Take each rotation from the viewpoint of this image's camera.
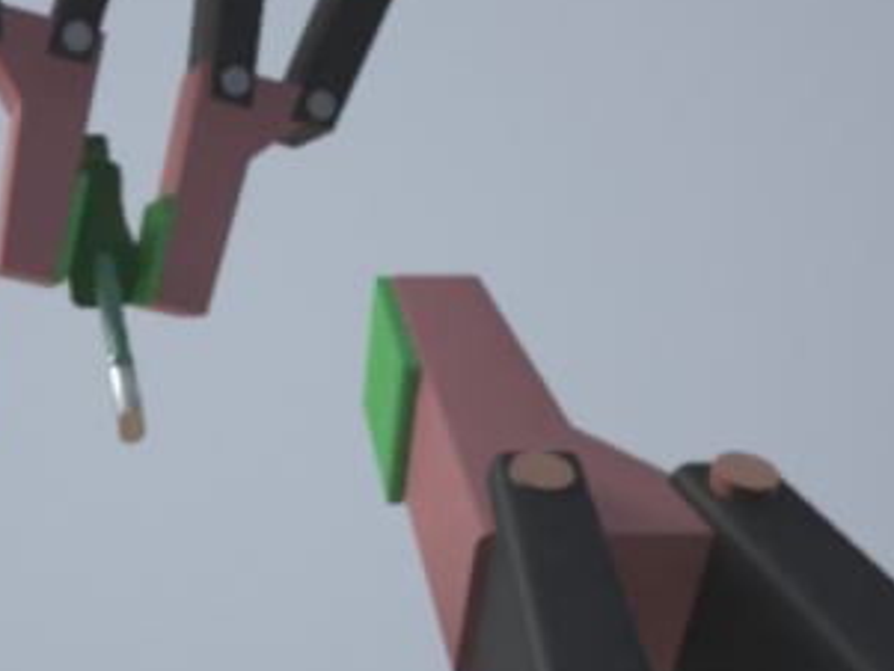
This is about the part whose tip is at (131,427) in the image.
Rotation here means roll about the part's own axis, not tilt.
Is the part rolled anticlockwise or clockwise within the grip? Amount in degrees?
Anticlockwise, 19°
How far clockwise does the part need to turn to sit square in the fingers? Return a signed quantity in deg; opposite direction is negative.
19
